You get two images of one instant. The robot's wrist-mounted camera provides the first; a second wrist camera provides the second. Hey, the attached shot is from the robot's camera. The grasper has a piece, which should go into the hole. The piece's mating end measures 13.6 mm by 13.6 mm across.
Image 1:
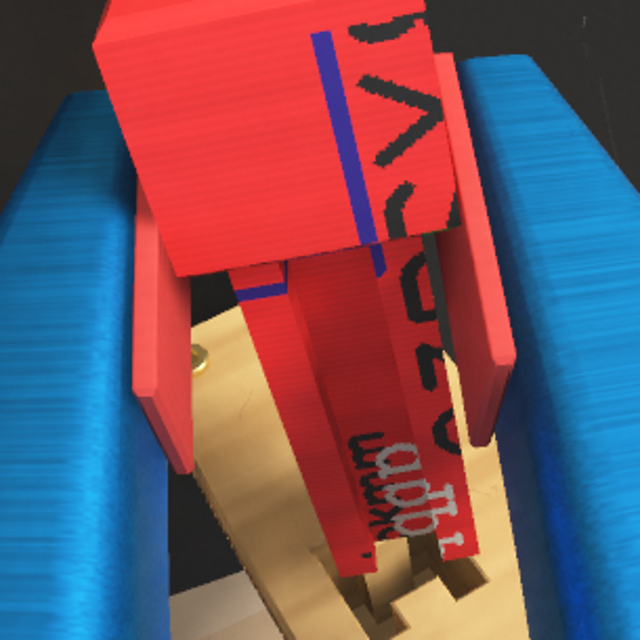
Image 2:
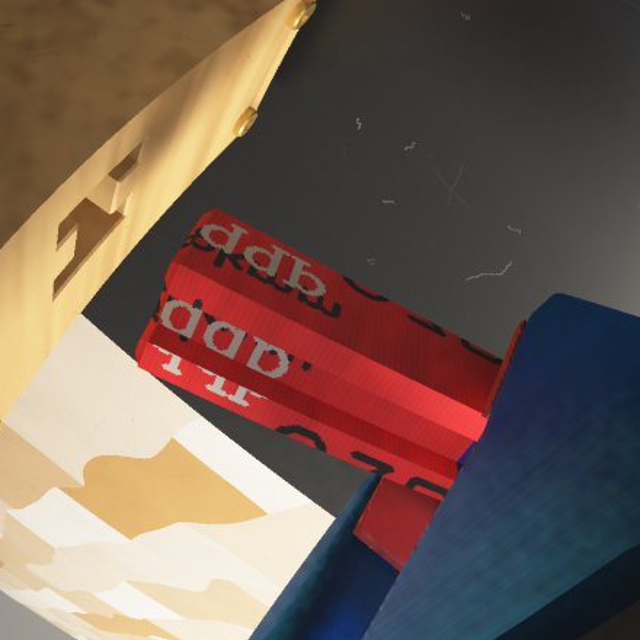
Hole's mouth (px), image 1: (397, 564)
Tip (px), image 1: (404, 516)
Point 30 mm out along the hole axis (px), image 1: (371, 429)
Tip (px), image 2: (168, 281)
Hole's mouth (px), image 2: (96, 219)
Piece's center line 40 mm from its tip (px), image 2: (472, 428)
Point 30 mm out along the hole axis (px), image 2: (318, 372)
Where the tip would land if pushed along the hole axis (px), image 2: (95, 229)
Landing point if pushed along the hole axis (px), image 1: (411, 556)
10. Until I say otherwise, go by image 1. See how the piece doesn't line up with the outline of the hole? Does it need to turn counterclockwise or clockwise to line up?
counterclockwise
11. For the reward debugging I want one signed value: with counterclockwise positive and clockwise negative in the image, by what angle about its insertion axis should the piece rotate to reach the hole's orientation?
24°
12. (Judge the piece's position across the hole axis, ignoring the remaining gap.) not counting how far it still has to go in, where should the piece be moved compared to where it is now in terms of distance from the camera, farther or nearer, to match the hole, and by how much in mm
nearer, 0.7 mm
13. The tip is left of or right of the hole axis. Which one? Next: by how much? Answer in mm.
Right, 1.6 mm
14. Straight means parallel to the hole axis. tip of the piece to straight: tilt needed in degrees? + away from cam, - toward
+8°
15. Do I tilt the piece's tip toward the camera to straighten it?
No.
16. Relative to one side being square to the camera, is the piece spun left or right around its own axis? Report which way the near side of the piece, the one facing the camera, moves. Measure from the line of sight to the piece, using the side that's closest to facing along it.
Left
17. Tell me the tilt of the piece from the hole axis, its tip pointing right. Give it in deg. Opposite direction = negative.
3
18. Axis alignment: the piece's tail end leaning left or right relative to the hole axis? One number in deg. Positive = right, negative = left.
-3
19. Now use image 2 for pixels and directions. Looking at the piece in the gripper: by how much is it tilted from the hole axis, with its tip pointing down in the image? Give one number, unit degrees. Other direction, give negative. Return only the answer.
8
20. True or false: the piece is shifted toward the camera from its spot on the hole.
False
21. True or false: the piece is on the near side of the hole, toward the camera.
False
